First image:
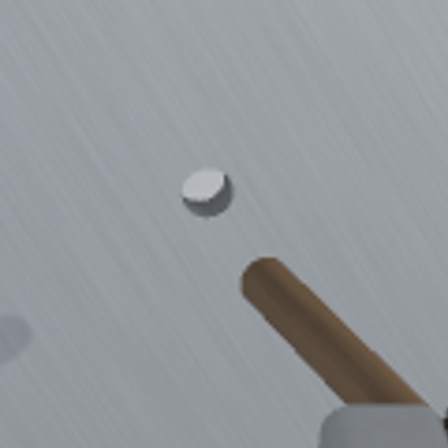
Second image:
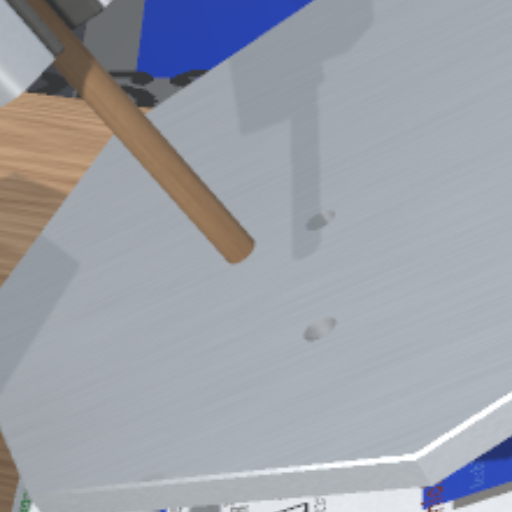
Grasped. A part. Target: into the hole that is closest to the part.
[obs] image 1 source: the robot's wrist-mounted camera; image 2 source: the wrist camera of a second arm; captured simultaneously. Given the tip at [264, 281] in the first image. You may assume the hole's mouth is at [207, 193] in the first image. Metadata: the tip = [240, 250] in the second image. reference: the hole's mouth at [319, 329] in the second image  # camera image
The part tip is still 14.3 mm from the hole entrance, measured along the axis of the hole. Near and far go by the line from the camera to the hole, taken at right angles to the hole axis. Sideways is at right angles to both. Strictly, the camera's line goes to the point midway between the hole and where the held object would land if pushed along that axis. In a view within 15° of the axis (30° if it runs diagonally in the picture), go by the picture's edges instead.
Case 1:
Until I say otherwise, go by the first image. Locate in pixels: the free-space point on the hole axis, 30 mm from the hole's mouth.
[279, 335]
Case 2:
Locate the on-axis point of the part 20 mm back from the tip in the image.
[369, 387]
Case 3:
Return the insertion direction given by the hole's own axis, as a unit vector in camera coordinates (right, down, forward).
[0.00, -0.30, 0.96]
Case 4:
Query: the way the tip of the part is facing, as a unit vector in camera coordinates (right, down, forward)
[-0.18, -0.29, 0.94]
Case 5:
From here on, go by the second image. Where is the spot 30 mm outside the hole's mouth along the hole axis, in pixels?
[199, 134]
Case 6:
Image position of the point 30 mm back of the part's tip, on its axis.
[89, 79]
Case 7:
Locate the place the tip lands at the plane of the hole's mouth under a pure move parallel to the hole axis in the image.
[297, 340]
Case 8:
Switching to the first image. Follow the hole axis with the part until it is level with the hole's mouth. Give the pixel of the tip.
[231, 217]
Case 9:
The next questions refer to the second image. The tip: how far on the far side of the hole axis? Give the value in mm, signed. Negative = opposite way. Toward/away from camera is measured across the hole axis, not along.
0
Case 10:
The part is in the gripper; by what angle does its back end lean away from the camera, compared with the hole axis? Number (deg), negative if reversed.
-7
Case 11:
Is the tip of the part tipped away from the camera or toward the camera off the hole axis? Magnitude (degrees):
Away, 7 degrees
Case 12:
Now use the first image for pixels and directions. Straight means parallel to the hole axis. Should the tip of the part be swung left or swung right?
It should be swung right.
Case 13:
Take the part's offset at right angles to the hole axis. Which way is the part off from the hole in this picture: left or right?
right
